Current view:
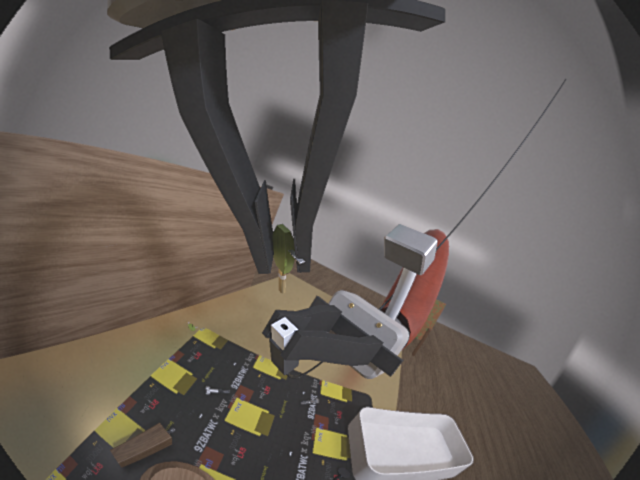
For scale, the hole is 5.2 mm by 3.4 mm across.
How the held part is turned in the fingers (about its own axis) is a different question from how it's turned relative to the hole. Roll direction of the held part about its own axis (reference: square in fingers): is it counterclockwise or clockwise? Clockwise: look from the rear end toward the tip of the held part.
Counterclockwise
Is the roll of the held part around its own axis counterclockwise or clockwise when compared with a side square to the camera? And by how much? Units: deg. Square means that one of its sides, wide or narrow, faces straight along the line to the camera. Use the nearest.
Unclear from this view: somewhere between 3 degrees clockwise and 36 degrees counterclockwise. A closer look or another angle would help.
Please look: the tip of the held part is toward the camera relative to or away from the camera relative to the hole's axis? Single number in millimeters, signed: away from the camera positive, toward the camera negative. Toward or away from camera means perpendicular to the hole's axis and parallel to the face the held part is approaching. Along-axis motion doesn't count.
-0.7
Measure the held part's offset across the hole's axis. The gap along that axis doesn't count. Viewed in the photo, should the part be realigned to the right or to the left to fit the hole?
Right
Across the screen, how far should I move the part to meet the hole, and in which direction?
1.3 mm to the right
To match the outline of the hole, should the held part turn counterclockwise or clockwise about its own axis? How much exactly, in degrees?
Can't tell exactly from this view: somewhere between 14 degrees clockwise and 25 degrees counterclockwise. I'd look again from closer, or from another side.
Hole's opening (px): (284, 326)
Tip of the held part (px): (281, 290)
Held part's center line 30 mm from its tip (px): (283, 237)
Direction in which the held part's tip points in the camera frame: [-0.11, 0.87, 0.49]
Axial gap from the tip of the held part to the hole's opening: 29.5 mm
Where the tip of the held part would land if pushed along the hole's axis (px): (282, 327)
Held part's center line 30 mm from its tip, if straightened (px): (282, 237)
